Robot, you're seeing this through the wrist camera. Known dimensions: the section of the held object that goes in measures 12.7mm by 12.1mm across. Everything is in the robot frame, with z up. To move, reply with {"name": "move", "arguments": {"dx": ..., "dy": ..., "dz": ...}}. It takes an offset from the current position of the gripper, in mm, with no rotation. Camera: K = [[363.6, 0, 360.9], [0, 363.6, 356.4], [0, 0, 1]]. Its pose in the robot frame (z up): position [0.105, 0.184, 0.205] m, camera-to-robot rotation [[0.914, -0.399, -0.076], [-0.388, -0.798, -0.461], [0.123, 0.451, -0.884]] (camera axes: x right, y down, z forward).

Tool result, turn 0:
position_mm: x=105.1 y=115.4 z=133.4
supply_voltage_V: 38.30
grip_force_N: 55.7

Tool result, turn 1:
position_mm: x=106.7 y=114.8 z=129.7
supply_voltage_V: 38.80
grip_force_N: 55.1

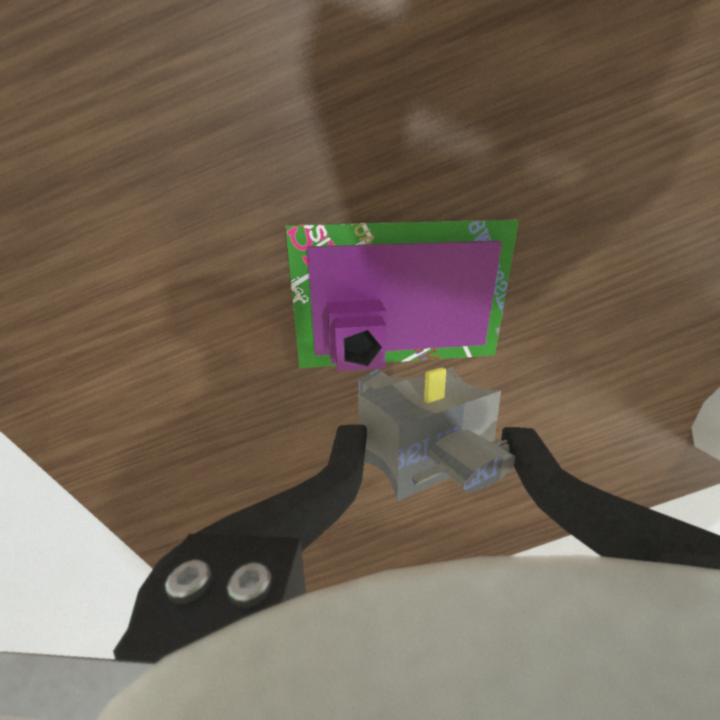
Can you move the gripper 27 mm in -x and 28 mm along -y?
{"name": "move", "arguments": {"dx": -27.0, "dy": -28.0, "dz": 0.0}}
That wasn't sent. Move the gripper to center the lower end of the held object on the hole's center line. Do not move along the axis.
{"name": "move", "arguments": {"dx": 0.9, "dy": 5.0, "dz": 0.0}}
